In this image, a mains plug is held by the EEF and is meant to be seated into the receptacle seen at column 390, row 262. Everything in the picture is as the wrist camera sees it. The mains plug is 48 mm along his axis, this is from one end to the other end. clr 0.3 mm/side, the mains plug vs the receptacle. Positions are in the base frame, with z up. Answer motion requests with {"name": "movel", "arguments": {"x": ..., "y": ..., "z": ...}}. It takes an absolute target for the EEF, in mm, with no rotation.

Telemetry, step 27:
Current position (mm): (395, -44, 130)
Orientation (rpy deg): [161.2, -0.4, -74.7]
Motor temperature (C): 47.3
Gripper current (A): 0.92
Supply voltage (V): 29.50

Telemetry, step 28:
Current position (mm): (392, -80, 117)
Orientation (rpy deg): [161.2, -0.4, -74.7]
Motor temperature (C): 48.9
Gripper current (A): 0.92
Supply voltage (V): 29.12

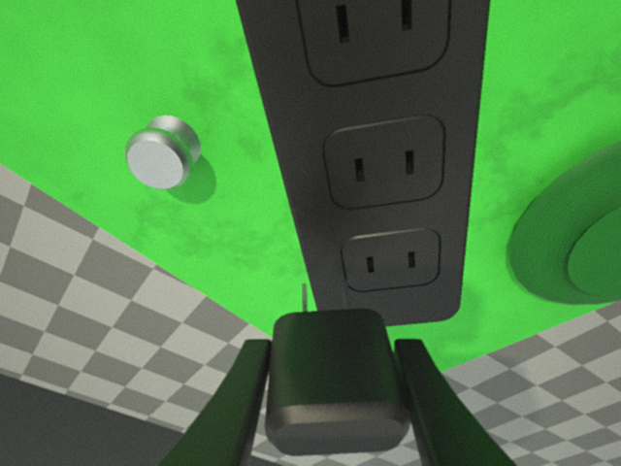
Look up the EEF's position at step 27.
(395, -44, 130)

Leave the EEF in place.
{"name": "movel", "arguments": {"x": 392, "y": -80, "z": 117}}
